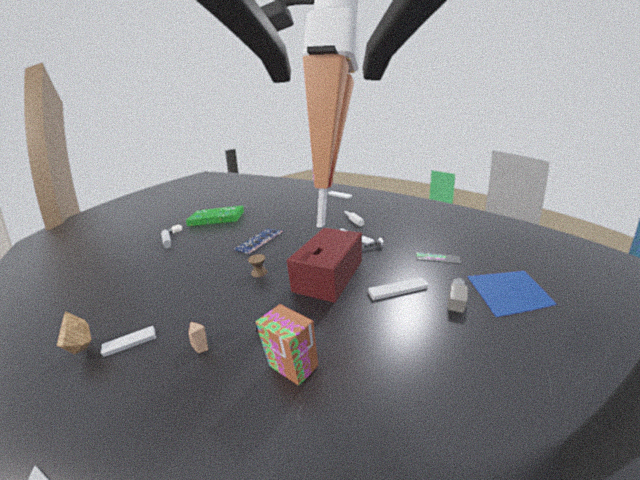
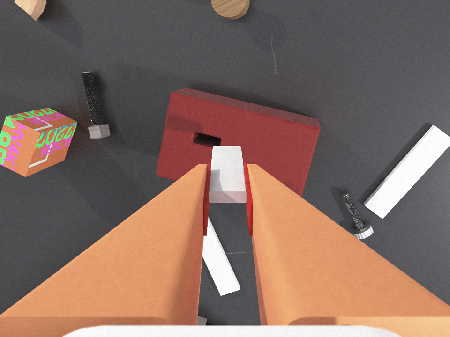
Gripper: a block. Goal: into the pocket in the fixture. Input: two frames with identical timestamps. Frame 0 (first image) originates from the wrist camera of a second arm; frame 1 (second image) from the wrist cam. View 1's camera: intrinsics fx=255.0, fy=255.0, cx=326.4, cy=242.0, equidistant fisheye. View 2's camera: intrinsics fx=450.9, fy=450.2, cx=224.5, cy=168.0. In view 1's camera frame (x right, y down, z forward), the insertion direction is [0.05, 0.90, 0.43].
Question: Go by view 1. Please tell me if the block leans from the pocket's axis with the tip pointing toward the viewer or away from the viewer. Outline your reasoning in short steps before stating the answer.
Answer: If it were straight, the block would be seen about 69° from end-on
It's seen about 76° from end-on
Its rear end leans 76 - 69 = 7° away from the viewer, so its tip points toward the viewer
Final answer: toward
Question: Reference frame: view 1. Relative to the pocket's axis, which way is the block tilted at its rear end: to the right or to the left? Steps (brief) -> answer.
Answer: Tip at [321, 225]
30 mm back along its center line: [322, 196]
If it were straight, that would be at [319, 197]
The difference has a component of 3.7 px to the right
At about 1.02 px/mm, that's 3.7 / 1.02 = 3.6 mm
Its rear end leans asin(3.6 / 30) = 7° that way, so its tip points to the left
Final answer: right
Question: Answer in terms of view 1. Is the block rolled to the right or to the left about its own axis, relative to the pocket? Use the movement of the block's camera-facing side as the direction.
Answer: right
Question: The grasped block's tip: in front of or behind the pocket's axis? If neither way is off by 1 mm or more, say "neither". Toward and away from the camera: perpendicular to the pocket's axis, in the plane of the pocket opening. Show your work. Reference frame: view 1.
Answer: View 1: tip at [321, 225], pocket at [318, 250]
View 2: tip at [226, 150], pocket at [206, 140]
Let g be the gap along the axis, d the offset away from view 1's camera, and s the offset to the right in view 1
s ≈ 4.7 mm
In view 1 it looks 25.3 mm out along the axis: 0.89 g + 0.46 d = 25.3
In view 2 it looks -4.4 mm out along the axis: 0.26 g - 0.86 d + 0.45 s = -4.4
Solving: g = 21.2 mm, d = 14.0 mm
Final answer: behind
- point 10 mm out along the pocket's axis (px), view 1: [317, 241]
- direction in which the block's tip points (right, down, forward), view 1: [-0.07, 0.95, 0.30]
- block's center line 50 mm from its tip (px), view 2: [227, 185]
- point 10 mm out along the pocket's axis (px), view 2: [202, 144]
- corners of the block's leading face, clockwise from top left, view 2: [212, 146], [241, 146], [240, 155], [212, 155]
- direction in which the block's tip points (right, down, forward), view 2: [0.00, -0.32, 0.95]
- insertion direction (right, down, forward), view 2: [0.15, -0.23, 0.96]
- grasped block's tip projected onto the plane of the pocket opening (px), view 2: [232, 143]
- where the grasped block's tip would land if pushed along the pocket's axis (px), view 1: [322, 244]
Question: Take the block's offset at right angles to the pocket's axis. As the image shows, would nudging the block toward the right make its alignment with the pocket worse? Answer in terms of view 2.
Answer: Yes
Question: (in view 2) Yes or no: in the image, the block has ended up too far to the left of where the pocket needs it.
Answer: No
